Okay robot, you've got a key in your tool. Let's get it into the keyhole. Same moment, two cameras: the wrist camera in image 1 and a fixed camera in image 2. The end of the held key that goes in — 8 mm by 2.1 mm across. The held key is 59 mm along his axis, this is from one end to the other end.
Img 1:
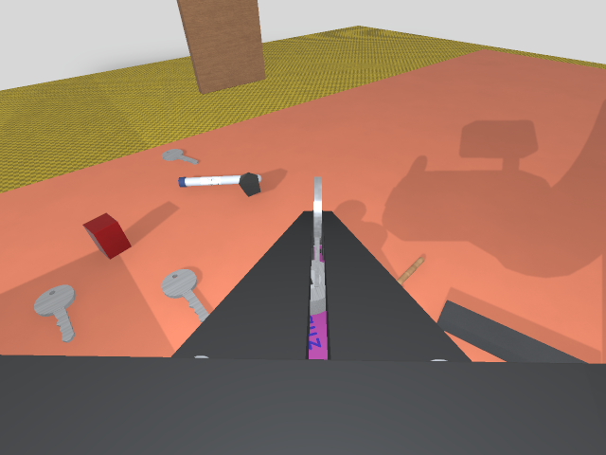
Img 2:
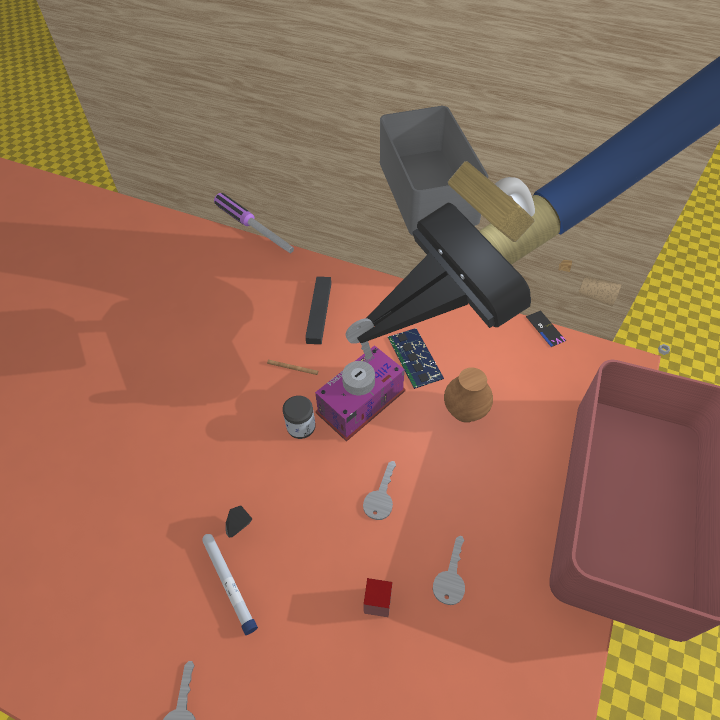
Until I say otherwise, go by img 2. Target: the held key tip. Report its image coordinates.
[368, 358]
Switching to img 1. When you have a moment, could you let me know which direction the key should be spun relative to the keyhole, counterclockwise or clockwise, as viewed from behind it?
Counterclockwise
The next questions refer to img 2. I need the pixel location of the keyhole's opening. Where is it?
[358, 374]
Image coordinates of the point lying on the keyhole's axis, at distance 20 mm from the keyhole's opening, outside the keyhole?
[358, 361]
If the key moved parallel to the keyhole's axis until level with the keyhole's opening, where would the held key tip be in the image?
[368, 365]
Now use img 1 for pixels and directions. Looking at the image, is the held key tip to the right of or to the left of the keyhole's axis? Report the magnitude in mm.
4 mm right
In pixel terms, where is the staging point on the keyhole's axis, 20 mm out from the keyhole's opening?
[308, 255]
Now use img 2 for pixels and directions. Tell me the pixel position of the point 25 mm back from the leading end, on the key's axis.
[364, 343]
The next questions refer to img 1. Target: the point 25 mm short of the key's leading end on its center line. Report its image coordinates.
[317, 245]
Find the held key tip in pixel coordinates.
[316, 285]
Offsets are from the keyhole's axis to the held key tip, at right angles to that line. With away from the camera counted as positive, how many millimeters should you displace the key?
14 mm
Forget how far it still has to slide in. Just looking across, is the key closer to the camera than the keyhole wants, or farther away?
closer
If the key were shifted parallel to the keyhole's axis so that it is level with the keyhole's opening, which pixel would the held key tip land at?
[316, 298]
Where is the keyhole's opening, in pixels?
[309, 279]
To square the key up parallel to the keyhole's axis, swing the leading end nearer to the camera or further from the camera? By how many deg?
10° further
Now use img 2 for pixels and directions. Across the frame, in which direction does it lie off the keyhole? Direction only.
right
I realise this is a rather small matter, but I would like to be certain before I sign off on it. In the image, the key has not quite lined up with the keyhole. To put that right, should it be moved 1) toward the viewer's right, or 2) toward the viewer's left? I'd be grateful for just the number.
2
